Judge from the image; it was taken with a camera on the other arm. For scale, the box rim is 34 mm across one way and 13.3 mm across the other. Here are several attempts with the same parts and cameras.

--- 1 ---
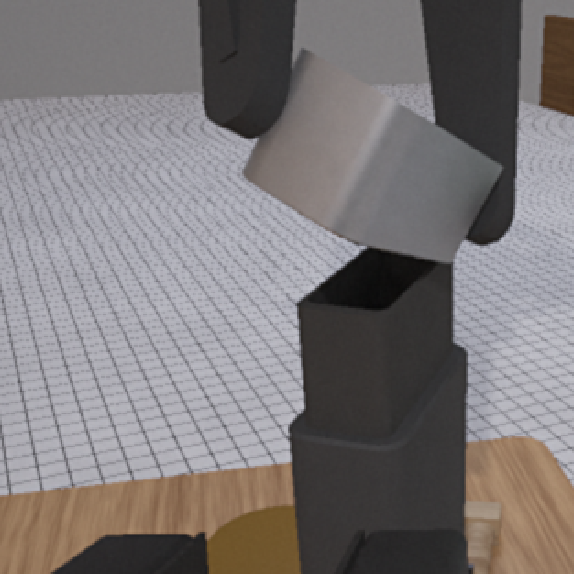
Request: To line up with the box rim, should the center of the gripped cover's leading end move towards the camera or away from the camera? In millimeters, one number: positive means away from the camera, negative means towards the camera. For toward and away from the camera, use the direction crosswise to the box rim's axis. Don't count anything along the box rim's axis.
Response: 6.5

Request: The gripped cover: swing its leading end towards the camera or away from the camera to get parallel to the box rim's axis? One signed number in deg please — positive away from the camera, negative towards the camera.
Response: 9

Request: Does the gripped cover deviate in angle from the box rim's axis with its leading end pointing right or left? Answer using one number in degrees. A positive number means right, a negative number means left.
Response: -29
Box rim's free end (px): [382, 272]

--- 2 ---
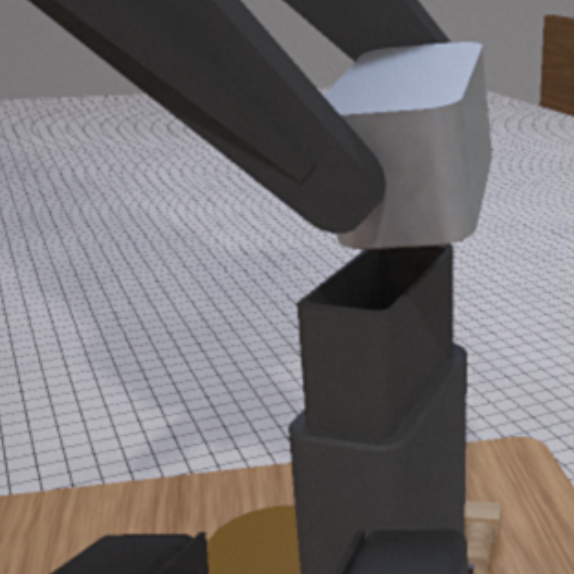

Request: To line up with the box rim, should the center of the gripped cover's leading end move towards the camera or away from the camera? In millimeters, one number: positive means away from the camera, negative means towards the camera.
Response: 1.9

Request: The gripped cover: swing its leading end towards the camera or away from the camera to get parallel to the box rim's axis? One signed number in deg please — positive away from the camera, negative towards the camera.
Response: -4

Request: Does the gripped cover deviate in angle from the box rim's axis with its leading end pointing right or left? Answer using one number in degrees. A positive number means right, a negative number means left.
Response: 7
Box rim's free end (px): [382, 272]

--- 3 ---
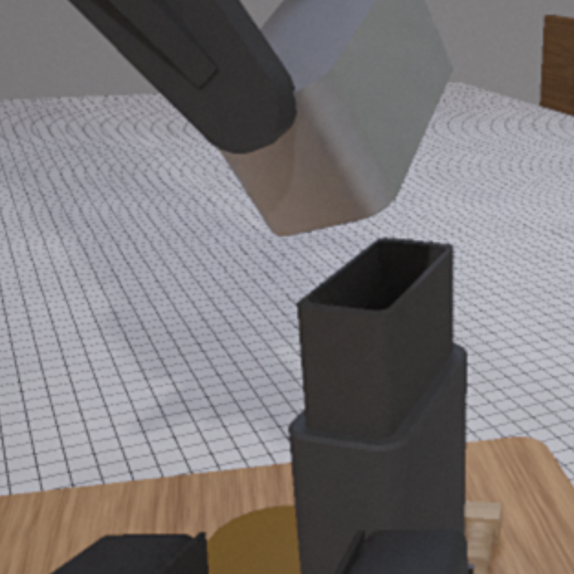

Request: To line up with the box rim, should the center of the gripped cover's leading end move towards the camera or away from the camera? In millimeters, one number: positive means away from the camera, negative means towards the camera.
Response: 5.7

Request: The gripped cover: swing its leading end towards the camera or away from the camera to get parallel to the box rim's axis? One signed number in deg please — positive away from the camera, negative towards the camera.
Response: -13

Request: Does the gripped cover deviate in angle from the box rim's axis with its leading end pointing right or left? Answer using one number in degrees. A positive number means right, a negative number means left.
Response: 24
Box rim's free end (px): [382, 272]

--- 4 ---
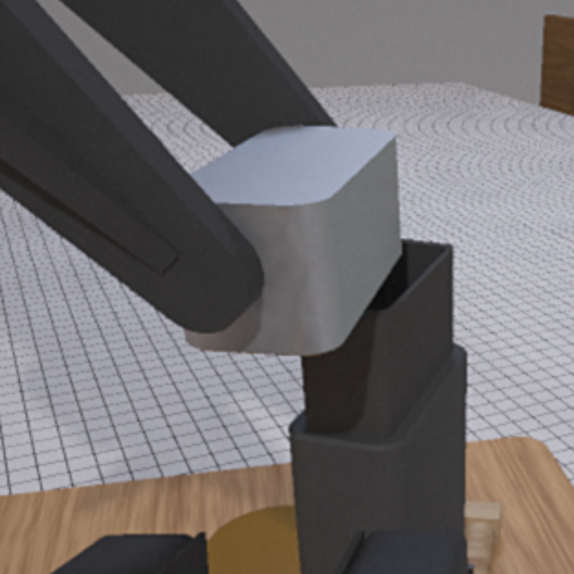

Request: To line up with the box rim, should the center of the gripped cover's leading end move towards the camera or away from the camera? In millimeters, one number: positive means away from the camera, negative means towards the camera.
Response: 18.2

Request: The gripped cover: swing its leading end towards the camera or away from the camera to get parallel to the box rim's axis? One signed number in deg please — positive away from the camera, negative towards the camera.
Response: -1

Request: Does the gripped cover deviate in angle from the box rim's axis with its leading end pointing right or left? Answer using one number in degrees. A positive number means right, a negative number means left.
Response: 2
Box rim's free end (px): [382, 272]

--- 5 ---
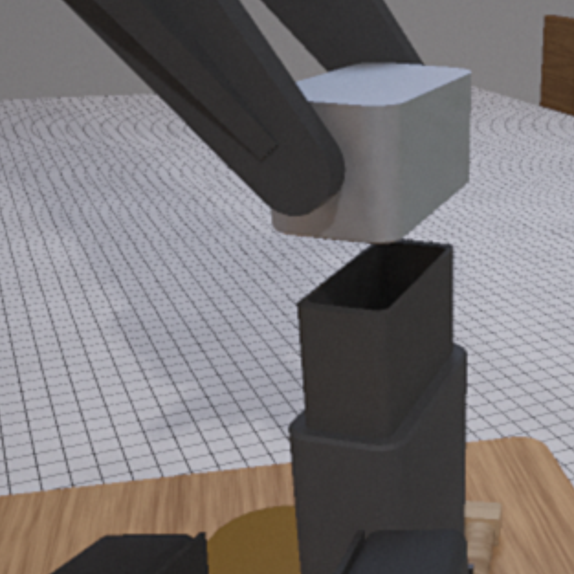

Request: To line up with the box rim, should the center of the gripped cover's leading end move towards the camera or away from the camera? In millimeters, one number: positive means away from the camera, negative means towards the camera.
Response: 0.0

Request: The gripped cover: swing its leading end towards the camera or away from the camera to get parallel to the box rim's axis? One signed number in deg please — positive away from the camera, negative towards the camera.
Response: 0

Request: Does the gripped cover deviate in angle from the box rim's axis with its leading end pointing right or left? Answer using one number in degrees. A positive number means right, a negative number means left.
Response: 0
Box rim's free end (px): [382, 272]

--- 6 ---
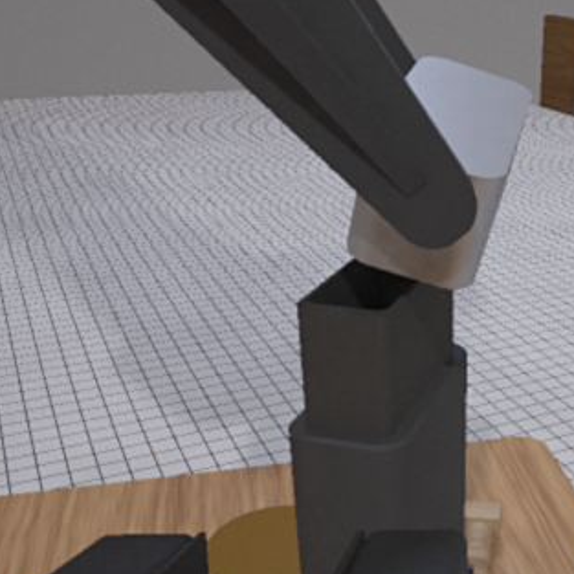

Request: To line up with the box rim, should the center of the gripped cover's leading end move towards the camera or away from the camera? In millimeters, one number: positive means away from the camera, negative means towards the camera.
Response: -2.9

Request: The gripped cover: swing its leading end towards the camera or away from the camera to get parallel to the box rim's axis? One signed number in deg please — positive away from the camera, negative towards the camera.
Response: -12

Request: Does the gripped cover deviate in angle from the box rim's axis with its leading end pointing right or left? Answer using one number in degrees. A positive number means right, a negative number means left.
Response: -12
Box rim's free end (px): [382, 272]

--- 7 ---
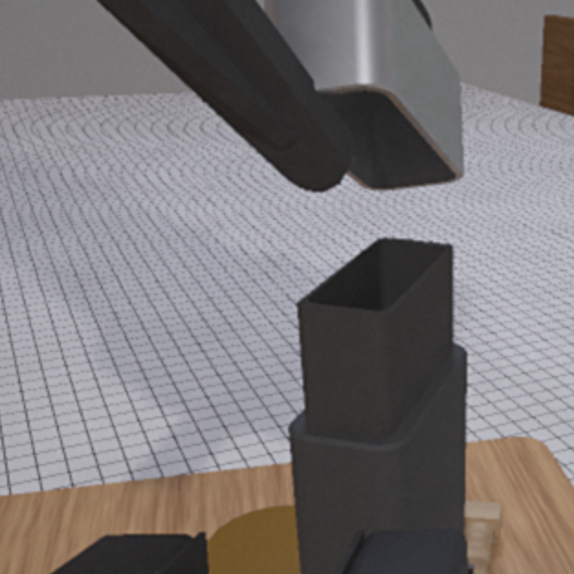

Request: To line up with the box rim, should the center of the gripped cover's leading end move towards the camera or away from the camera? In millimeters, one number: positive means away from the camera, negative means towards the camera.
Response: -5.9

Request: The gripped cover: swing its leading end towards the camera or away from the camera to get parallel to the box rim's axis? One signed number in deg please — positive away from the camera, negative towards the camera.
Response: 33

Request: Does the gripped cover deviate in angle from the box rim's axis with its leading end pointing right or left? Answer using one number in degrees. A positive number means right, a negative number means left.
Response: 0
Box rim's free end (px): [382, 272]

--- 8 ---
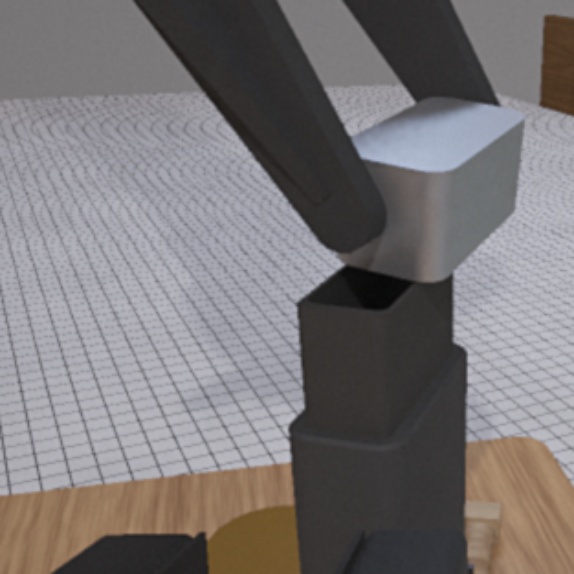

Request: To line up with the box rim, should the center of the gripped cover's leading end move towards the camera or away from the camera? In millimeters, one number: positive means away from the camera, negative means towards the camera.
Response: -14.4

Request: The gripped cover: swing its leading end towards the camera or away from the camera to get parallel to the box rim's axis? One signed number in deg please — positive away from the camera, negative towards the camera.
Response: -6

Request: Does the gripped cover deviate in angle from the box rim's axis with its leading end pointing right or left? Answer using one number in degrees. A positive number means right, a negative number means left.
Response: -3
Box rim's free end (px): [382, 272]
